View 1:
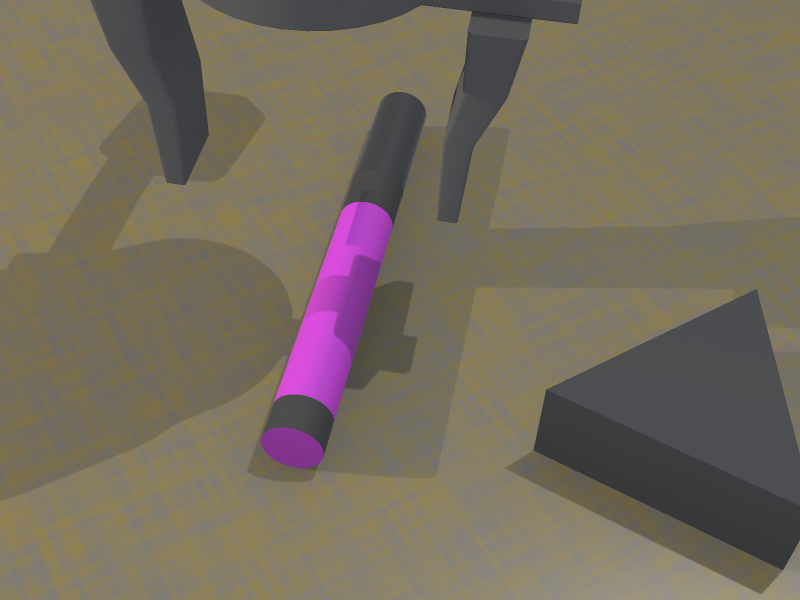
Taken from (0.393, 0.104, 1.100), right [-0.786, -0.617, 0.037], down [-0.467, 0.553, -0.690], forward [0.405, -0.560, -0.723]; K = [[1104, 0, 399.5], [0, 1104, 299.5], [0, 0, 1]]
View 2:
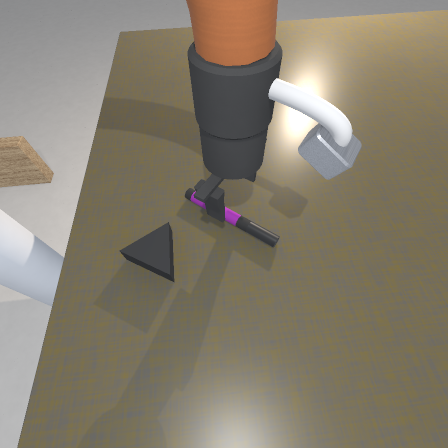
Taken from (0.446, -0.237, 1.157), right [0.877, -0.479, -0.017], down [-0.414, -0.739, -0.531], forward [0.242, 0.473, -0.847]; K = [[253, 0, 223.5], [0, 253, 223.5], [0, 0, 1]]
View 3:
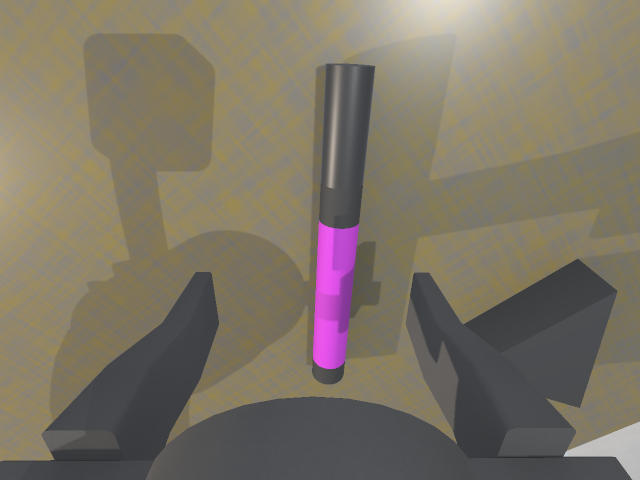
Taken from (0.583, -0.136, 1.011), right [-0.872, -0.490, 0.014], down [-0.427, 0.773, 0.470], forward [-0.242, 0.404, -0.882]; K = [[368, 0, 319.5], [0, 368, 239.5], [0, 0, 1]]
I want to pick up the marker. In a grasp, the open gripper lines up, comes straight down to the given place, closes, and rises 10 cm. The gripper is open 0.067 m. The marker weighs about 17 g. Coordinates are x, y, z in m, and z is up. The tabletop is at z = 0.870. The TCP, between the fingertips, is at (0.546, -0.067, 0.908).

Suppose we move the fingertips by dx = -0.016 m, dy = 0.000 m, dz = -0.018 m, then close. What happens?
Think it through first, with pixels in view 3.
Open fingertips: (263, 287) and (431, 287)
Their height above the table: 0.020 m
Way in: clear.
Between the pads: nothing. They close 0.004 m short of it.
Answer: The fingers miss it, and close on air.
